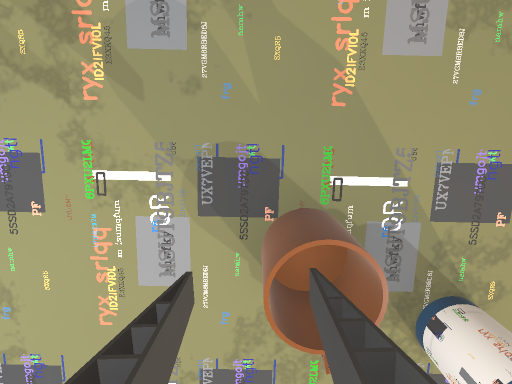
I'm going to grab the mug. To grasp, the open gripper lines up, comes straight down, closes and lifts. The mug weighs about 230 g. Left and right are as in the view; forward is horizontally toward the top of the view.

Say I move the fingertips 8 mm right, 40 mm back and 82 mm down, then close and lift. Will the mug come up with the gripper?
Yes.

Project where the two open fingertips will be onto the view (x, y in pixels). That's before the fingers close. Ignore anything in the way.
(228, 284) and (300, 282)

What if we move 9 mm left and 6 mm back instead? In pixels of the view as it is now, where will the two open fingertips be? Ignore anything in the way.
(175, 298) and (290, 295)

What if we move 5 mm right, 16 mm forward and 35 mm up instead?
(185, 291) and (341, 287)

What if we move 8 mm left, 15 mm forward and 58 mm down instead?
(197, 221) and (281, 218)
